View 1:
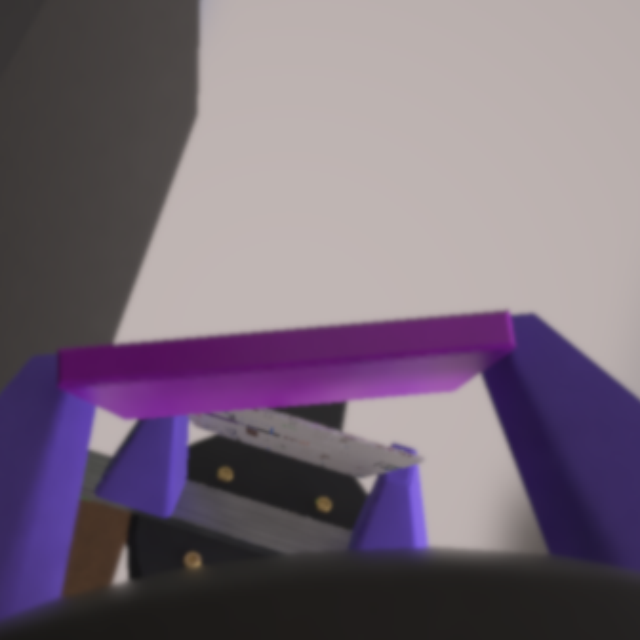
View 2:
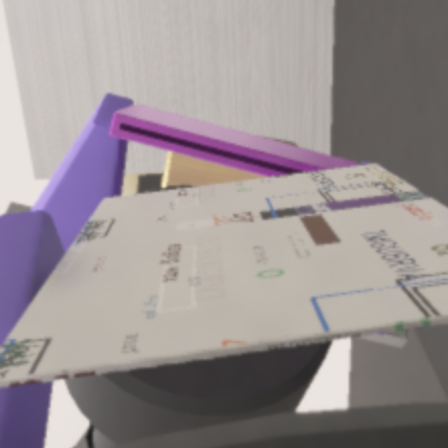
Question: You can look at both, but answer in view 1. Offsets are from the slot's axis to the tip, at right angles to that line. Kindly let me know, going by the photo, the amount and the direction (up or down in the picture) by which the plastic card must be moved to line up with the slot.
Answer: Up, 3 mm
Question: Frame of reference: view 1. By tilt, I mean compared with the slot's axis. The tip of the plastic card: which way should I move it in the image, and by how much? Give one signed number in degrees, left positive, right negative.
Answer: 3°
